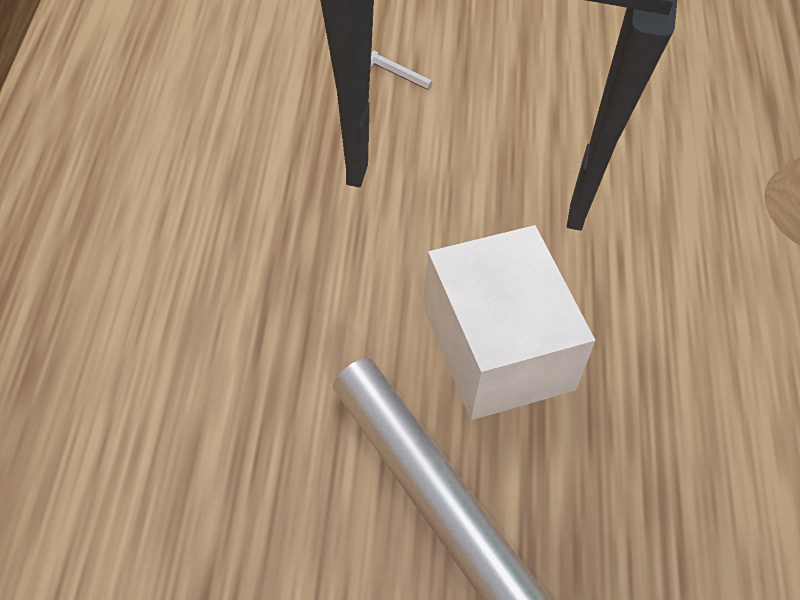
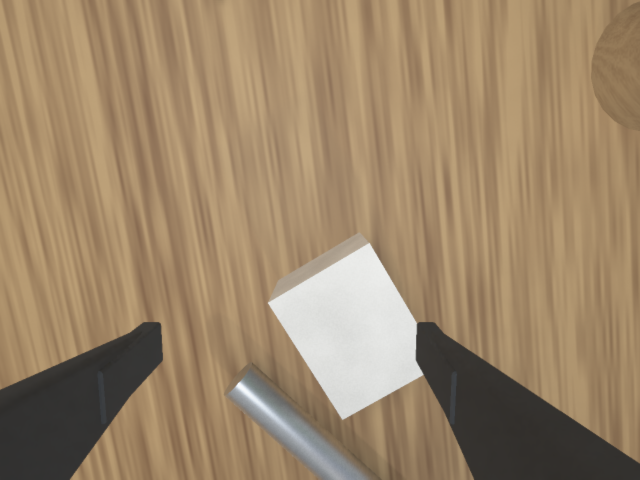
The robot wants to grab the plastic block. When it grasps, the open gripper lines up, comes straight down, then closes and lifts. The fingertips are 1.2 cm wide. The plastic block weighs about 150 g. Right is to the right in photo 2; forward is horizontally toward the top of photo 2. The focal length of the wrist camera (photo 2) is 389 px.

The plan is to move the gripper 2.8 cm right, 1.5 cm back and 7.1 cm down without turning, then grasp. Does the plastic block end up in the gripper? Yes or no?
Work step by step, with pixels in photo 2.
Open fingertips: [268, 316] and [434, 316]
Their height above the table: 1.8 cm
Way in: clear.
The fingers overlap it by 2.6 cm from their tips.
Width at the pads: 7.2 cm
Once gripped, the pads press on it about 20° from head-on.
Weight: about 150 g
Center of mass: [351, 318], 0.1 cm horizontally from the middle of where it's gripped
The pads can hold that.
Answer: Yes
